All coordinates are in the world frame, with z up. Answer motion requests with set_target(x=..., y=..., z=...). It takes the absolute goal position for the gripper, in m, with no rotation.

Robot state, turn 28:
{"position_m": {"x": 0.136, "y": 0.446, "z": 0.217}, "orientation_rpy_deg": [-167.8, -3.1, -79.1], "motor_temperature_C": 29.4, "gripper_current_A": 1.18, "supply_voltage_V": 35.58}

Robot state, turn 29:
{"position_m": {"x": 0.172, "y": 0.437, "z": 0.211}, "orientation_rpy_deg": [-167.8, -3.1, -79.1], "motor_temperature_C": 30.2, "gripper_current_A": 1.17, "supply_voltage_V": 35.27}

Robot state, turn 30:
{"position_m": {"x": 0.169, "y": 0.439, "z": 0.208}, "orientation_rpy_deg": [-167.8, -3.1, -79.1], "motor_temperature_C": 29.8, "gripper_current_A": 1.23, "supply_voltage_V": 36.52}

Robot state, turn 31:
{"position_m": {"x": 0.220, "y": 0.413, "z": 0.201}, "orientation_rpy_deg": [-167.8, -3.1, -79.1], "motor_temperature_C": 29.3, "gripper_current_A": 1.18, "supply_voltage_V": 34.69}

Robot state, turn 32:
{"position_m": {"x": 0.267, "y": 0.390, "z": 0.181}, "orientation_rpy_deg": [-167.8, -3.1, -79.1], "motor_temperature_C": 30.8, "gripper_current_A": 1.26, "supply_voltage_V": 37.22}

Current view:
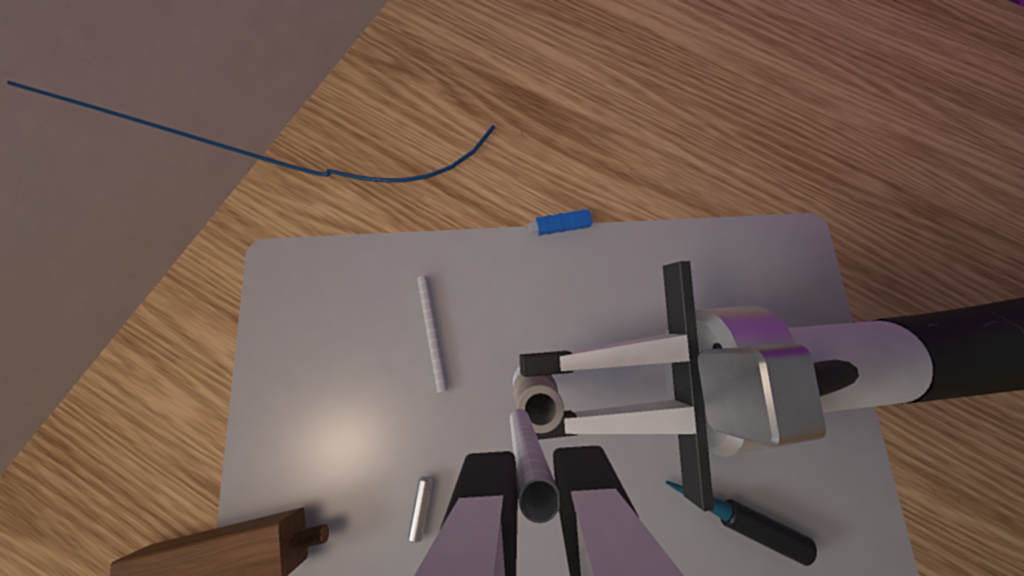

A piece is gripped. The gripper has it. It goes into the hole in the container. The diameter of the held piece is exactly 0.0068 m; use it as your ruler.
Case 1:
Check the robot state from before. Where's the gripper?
{"x": 0.267, "y": 0.390, "z": 0.181}
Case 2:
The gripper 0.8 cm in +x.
set_target(x=0.275, y=0.390, z=0.181)
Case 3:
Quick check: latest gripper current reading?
1.26 A
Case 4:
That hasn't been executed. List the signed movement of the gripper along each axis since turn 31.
{"x": 0.047, "y": -0.023, "z": -0.020}
